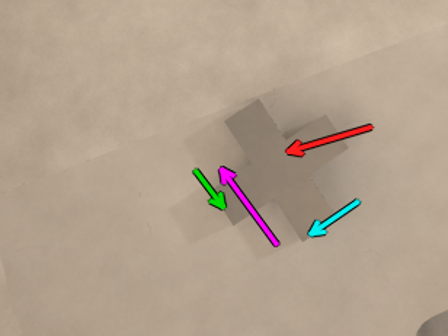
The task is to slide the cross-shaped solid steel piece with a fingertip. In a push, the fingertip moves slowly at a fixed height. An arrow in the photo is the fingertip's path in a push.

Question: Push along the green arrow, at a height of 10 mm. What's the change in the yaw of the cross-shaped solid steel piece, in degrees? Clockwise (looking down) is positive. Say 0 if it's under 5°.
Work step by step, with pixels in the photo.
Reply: The push goes from (196, 171) to (222, 206).
In the photo, it goes mostly down.
The center of mass is at (280, 168).
The push's line passes left of the center of mass.
Pushing down, left of the center of mass, turns it counterclockwise.
Answer: -18
